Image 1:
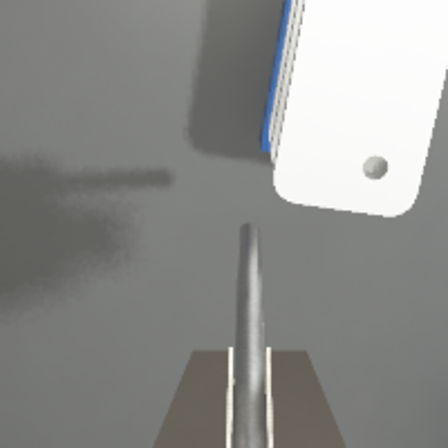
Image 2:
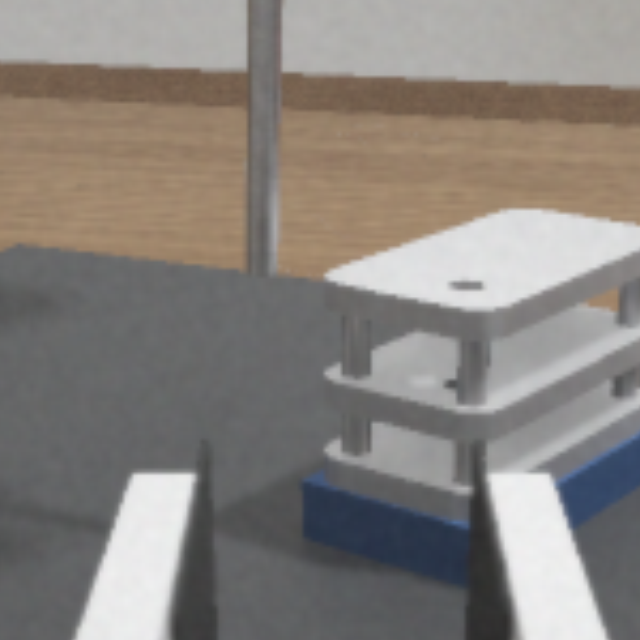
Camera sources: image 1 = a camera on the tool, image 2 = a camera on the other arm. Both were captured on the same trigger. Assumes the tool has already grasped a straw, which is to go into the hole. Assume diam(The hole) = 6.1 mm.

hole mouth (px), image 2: (466, 285)
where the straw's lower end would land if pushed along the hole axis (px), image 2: (261, 285)
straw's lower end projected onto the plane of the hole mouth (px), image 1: (249, 229)
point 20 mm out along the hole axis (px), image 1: (388, 202)

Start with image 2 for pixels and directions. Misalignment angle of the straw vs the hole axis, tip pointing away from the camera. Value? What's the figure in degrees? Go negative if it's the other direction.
-5.1

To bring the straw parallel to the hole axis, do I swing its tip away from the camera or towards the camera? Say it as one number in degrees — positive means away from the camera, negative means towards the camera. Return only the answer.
5.1
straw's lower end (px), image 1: (249, 233)
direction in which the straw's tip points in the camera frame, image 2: [-0.03, 0.93, 0.36]
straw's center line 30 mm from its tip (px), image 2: (264, 74)
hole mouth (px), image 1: (375, 167)
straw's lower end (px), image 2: (261, 273)

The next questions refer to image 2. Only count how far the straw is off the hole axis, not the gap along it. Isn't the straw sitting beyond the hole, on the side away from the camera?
No

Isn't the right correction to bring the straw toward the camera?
No
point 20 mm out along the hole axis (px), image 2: (471, 157)
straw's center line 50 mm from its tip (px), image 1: (249, 326)
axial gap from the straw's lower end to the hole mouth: 1.9 mm
